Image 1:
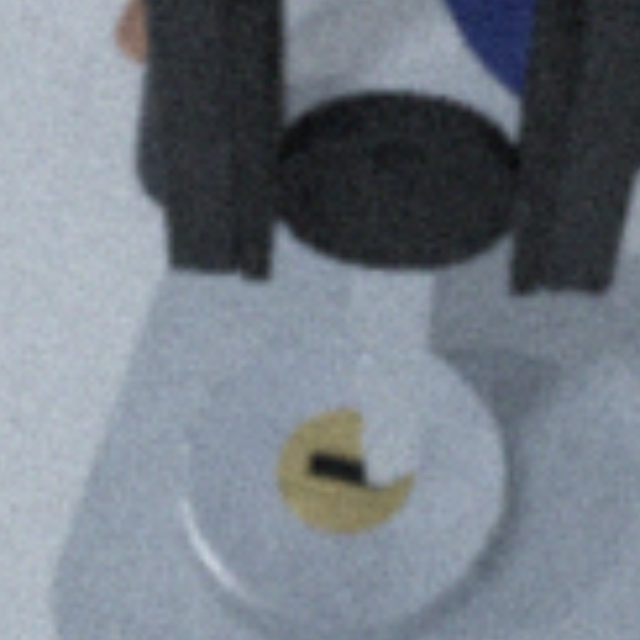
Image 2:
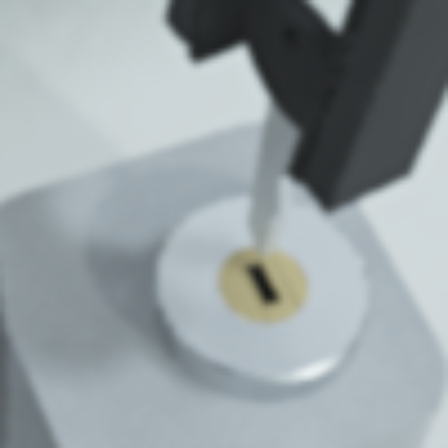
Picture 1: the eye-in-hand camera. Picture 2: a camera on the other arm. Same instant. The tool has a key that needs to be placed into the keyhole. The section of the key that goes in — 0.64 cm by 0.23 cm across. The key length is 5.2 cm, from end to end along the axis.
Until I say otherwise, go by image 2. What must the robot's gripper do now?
Twist the key 11 degrees clockwise, as seen from its rear end. Move the key 0.8 mm to the right and 3.4 mm nearer to the camera. Then push it straight in.
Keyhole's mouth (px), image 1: (345, 470)
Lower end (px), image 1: (377, 472)
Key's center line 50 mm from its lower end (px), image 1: (401, 121)
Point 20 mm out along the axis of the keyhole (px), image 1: (350, 351)
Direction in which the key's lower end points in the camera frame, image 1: [-0.11, 0.69, 0.71]
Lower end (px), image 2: (265, 248)
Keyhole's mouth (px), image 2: (263, 284)
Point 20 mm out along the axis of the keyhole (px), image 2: (281, 203)
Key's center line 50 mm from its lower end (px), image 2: (307, 24)
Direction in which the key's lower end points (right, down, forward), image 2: [0.04, 0.60, 0.80]
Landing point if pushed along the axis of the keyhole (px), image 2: (262, 262)
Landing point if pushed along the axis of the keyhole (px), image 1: (376, 491)
